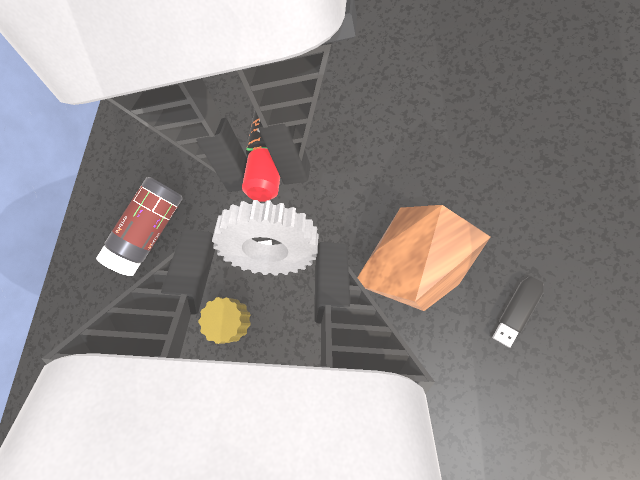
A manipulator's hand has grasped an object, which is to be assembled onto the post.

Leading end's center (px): (267, 232)
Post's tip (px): (259, 194)
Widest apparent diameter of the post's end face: 25 px
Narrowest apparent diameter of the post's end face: 14 px
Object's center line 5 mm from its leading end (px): (266, 244)
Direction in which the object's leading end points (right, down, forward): [0.05, -0.83, 0.56]
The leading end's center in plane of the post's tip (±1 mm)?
No
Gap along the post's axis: 14.7 mm
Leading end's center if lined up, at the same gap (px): (253, 229)
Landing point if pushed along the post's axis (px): (273, 197)
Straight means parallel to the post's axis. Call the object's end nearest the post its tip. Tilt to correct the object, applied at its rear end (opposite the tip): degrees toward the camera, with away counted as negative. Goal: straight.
-4.9°
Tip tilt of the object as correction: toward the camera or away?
As correction, the tip should be tilted 4.9° toward the camera.
